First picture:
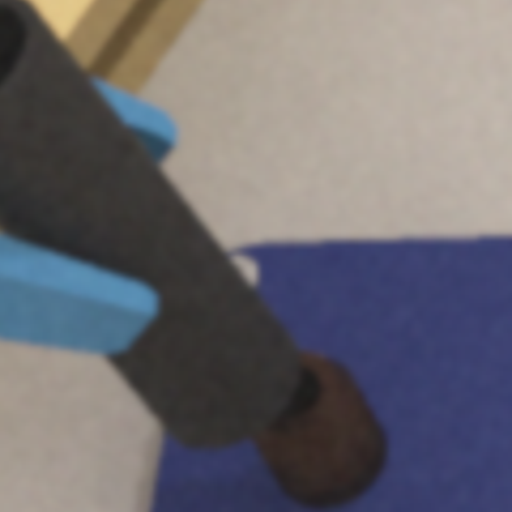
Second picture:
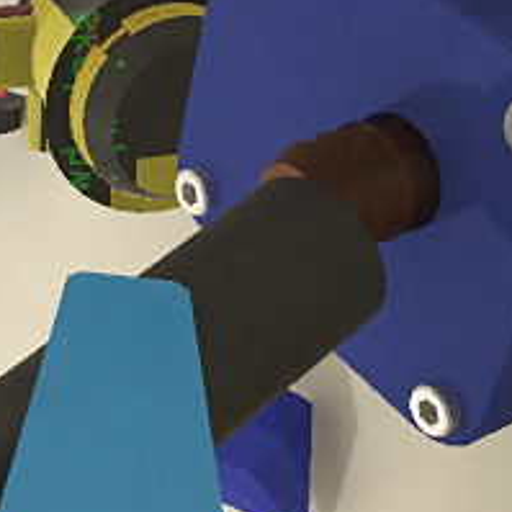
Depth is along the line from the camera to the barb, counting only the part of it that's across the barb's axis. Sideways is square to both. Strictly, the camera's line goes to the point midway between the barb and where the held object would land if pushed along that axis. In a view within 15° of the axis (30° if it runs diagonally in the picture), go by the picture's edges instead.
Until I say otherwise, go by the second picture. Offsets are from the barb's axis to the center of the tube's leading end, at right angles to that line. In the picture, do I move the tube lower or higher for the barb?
Move it higher in the picture.
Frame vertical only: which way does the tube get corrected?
Toward the top
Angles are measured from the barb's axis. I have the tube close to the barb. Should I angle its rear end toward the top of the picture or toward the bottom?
Top
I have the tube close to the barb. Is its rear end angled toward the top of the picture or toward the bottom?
Bottom
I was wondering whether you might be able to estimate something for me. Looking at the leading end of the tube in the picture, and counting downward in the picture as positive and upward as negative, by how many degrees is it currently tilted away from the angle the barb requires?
-13°
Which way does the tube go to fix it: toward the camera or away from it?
Away from the camera, 4.0 mm.
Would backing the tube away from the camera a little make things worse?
No
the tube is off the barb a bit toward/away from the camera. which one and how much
toward, 4.0 mm
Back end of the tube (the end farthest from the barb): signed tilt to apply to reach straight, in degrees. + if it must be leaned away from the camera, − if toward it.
2°
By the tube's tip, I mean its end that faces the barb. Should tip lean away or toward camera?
toward
